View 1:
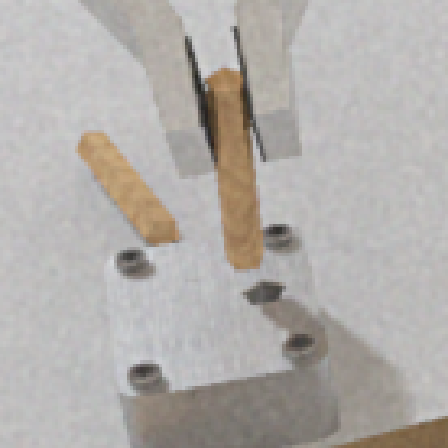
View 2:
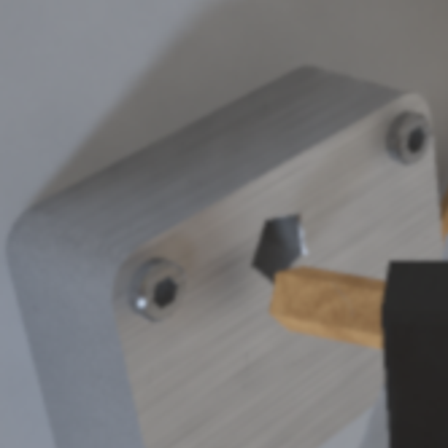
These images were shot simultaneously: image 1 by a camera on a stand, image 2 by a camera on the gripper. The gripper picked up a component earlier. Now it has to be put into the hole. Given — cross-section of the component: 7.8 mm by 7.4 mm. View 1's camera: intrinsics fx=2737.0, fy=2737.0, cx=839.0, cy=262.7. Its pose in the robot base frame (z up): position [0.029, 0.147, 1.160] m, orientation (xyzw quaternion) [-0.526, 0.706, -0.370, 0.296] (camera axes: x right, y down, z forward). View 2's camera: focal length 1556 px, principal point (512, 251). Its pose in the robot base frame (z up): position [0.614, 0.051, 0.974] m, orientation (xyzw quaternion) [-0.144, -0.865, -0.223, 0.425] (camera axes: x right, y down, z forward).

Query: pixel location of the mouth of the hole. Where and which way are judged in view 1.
(264, 292)
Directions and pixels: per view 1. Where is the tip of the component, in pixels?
(245, 261)
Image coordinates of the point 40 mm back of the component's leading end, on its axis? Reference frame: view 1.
(228, 108)
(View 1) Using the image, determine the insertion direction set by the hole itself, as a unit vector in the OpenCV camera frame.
[0.03, 0.83, 0.55]
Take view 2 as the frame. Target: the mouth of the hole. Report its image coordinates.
(280, 248)
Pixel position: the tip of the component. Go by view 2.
(285, 296)
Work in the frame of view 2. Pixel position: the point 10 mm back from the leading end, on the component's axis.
(358, 309)
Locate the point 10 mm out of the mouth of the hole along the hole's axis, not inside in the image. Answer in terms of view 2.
(342, 270)
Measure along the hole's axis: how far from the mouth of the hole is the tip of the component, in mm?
5.0 mm
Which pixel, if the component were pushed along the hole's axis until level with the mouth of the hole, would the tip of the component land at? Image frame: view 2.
(254, 284)
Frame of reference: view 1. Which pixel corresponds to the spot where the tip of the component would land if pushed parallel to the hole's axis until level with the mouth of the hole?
(249, 282)
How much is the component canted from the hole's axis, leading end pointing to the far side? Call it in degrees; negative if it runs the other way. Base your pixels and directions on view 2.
-5
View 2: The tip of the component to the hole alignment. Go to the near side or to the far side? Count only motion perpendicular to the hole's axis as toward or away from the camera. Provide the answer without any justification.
far side
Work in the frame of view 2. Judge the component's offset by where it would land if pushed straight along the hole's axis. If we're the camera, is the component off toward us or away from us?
toward us
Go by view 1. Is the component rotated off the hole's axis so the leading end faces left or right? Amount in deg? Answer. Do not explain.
left, 3°
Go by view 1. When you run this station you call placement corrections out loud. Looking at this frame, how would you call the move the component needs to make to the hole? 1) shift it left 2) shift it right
2
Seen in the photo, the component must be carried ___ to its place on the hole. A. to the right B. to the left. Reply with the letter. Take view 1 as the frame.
A
